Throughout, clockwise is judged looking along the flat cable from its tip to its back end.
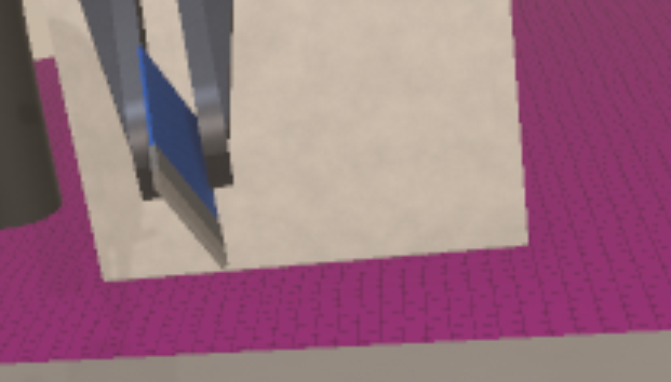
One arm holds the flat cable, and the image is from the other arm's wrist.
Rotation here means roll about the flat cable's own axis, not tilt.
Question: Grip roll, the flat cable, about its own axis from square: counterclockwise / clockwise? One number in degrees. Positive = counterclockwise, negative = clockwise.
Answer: 20
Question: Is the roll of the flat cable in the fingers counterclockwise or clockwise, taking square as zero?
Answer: Counterclockwise
